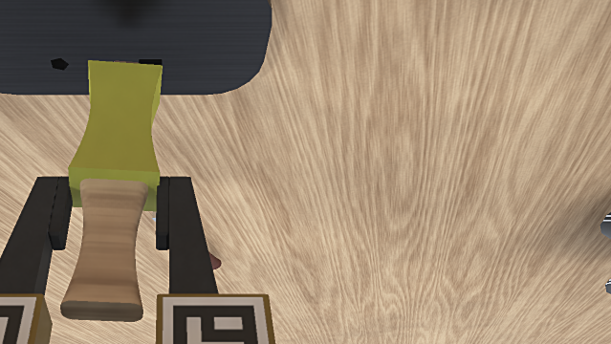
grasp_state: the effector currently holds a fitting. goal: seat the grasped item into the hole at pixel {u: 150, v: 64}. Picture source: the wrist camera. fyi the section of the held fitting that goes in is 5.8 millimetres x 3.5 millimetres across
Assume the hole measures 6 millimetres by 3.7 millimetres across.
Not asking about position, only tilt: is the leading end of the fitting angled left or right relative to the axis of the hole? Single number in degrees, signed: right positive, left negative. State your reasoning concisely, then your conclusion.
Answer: Leading end at (126, 67)
50 mm back along its center line: (110, 227)
If it were straight, that would be at (116, 265)
The difference has a component of 5.6 px left
At about 5.39 px/mm, that's 5.6 / 5.39 = 1.0 mm
Its rear end leans asin(1.0 / 50) = 1° that way, so its leading end points right
Final answer: 1
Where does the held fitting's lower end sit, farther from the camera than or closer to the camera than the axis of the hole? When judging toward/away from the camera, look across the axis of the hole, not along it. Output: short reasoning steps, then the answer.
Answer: Leading end at (126, 67), hole at (150, 64)
Gap along the axis ≈ 7.3 mm
Pushed straight in, it lands at (127, 44)
Its miss has a component of 18.9 px closer to the camera
Scale that way ≈ 2.78 px/mm
Offset = 18.9 / 2.78 = 6.8 mm
Final answer: Closer
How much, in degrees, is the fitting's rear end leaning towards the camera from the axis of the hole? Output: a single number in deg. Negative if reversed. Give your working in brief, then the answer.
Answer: If it were straight, the fitting would be seen about 49° from end-on
It's seen about 33° from end-on
Its rear end leans 49 - 33 = 16° closer to the camera, so its leading end points farther from the camera
Final answer: 16
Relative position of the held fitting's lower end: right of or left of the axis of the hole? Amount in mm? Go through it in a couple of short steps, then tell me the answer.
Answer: Leading end at (126, 67), hole at (150, 64)
Gap along the axis ≈ 7.3 mm
Pushed straight in, it lands at (127, 44)
Its miss has a component of 23.5 px left
Scale that way ≈ 4.02 px/mm
Offset = 23.5 / 4.02 = 5.8 mm
Final answer: 5.8 mm left
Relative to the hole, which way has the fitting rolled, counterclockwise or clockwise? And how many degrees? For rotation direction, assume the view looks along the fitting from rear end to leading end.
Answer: 5° clockwise
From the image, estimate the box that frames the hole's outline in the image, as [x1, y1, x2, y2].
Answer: [138, 59, 162, 69]
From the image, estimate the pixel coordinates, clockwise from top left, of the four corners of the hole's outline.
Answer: (138, 59), (162, 59), (162, 69), (139, 69)
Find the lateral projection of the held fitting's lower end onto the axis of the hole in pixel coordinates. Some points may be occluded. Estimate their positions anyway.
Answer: (149, 87)
